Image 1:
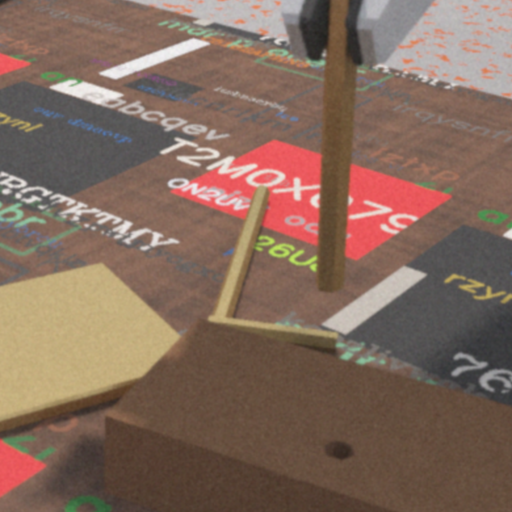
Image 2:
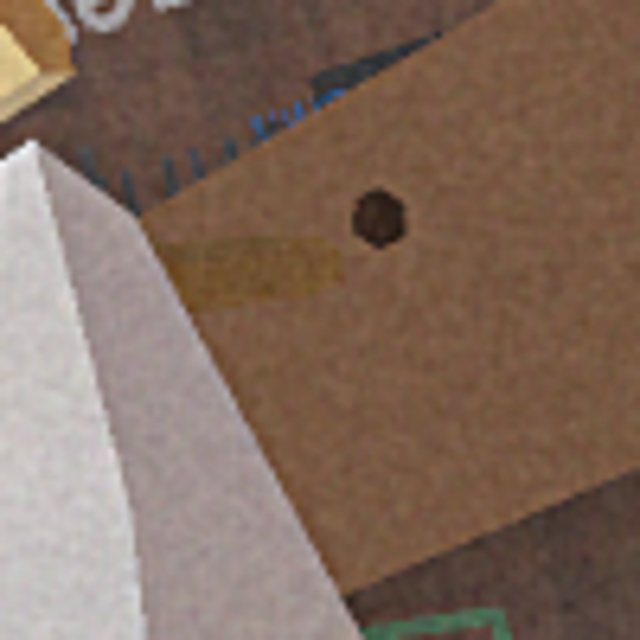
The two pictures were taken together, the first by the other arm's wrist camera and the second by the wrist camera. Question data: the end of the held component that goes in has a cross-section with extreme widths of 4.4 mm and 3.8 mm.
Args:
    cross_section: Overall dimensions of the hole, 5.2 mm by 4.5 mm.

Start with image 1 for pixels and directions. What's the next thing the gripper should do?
Tilt the held component's tail end 5° right, pivoting on its leading end. Shift the held component 5.4 mm right and 5.5 mm towards the camera. Then push it straight in.
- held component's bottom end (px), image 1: (329, 286)
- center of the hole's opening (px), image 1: (338, 450)
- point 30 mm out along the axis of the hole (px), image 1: (368, 280)
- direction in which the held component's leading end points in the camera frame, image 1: [0.07, 0.78, 0.62]
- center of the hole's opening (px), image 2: (379, 218)
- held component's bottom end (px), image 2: (317, 264)
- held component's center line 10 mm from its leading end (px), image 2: (251, 270)
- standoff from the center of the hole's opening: 25.3 mm
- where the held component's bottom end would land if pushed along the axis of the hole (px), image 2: (468, 226)
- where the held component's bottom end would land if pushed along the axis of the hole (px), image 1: (308, 425)
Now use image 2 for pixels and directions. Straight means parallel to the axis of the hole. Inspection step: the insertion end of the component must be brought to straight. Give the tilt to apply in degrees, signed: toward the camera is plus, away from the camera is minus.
4°
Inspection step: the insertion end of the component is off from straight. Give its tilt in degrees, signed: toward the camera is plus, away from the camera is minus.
-4°
